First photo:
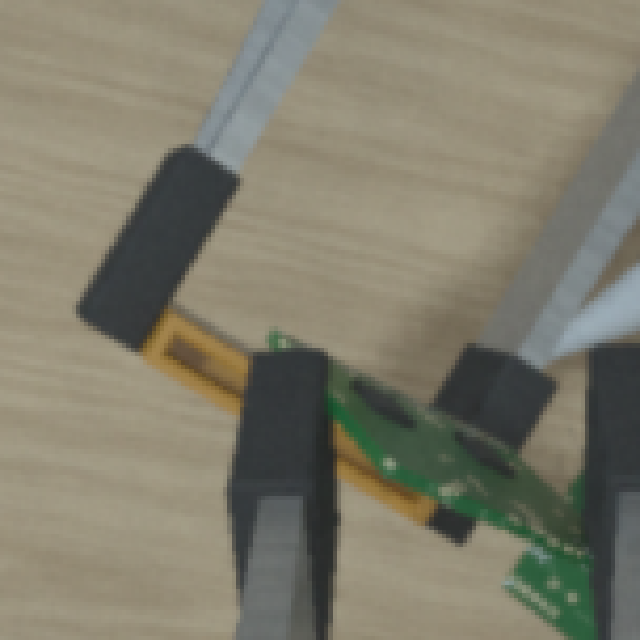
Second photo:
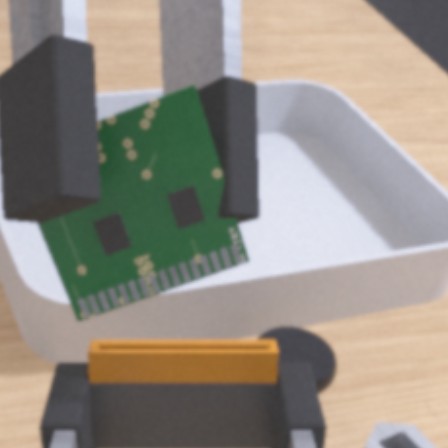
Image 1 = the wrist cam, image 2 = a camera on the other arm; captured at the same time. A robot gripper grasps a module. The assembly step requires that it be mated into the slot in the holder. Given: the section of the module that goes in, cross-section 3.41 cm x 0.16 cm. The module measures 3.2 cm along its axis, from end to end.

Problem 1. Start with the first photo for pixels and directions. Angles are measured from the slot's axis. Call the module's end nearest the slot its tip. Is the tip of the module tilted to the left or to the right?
The tip is tilted to the left.
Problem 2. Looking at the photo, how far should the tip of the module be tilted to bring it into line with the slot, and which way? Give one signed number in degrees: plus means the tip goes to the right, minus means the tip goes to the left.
13°
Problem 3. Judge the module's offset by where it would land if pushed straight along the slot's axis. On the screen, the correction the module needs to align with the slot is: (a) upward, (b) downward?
(b) downward
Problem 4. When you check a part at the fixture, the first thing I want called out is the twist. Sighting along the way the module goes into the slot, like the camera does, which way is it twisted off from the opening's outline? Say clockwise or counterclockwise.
counterclockwise
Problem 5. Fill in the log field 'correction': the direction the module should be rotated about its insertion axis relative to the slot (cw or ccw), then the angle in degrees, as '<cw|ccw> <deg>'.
cw 3
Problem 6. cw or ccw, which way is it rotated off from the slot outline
ccw
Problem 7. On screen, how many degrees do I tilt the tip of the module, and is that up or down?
16°, down
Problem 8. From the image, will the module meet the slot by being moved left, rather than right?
Yes
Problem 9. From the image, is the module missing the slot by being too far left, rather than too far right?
No
